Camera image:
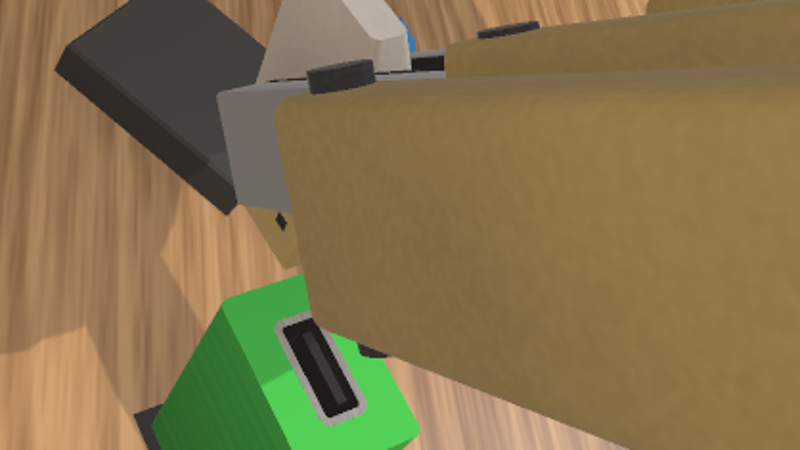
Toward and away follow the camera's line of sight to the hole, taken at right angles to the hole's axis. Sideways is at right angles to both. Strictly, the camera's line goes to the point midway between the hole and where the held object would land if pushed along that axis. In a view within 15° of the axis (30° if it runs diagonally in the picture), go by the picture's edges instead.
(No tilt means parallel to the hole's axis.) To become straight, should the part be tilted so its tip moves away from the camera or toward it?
It should be tilted so its tip moves away from the camera.
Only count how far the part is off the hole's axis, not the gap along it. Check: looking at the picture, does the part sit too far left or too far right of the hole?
Too far left
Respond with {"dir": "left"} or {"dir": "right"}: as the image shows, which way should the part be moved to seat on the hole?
{"dir": "right"}
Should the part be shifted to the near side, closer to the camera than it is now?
Yes
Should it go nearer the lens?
Yes
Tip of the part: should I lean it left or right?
Left.
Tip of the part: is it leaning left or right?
Right.
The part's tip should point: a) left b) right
a
